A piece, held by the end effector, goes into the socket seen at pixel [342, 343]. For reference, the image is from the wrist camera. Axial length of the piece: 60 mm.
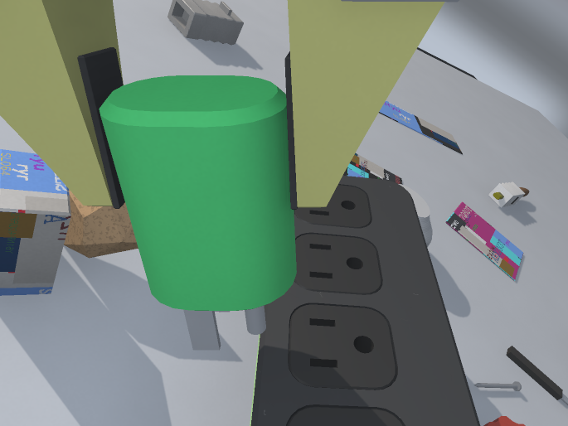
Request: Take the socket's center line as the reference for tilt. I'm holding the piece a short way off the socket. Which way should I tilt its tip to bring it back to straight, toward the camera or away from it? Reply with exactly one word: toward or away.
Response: away
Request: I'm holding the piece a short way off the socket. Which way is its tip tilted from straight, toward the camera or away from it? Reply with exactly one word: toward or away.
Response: toward
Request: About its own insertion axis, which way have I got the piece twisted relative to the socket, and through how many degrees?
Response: Clockwise, through 2.8 degrees.
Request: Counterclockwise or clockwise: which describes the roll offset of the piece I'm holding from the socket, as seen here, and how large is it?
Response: Clockwise, 2.8°.
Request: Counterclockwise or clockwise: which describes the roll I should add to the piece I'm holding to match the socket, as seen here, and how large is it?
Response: Counterclockwise, 2.8°.
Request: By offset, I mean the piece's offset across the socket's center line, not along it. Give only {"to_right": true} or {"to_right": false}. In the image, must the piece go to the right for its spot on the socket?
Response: {"to_right": true}
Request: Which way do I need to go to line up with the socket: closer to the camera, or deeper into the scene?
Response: Deeper into the scene.
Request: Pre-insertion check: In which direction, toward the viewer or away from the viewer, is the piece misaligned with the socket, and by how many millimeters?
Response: Toward the viewer, 3.4 mm
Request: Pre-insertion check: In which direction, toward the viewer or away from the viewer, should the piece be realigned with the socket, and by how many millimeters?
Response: Away from the viewer, 3.4 mm
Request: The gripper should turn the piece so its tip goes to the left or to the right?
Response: So the tip goes to the left.
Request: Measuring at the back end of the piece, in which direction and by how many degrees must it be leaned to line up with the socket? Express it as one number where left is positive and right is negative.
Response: -8.6°
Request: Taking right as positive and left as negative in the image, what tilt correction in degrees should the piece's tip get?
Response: -8.6°
